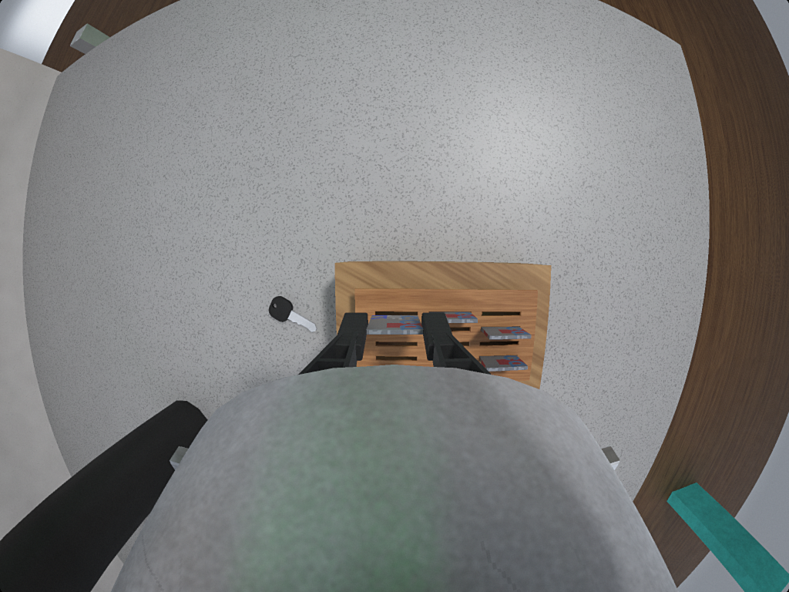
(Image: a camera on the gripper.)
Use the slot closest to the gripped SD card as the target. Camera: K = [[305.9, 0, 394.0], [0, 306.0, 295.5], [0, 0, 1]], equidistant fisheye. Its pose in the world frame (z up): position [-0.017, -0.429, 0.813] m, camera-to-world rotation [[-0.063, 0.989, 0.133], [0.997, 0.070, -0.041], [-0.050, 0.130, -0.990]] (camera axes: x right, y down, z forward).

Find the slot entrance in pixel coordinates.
[396, 313]
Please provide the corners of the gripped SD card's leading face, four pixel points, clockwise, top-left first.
[371, 315], [417, 315], [417, 319], [371, 319]
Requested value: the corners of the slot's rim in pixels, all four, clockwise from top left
[374, 311], [417, 311], [417, 316], [375, 315]
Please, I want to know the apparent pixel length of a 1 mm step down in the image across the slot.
1.7
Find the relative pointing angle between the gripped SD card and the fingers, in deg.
14°
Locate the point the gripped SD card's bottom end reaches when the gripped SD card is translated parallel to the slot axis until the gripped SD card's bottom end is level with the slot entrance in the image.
[396, 311]
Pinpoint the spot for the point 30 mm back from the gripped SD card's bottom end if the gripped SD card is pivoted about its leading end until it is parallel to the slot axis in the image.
[391, 331]
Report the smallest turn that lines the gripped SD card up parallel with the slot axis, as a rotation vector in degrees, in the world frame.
[3, 0, 0]
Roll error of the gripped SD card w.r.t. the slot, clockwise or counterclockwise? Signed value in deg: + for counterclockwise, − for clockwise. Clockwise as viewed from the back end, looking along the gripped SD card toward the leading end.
0
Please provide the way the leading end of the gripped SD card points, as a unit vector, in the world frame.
[0.00, -0.05, -1.00]
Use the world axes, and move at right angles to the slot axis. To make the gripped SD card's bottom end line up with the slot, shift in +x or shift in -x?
+x
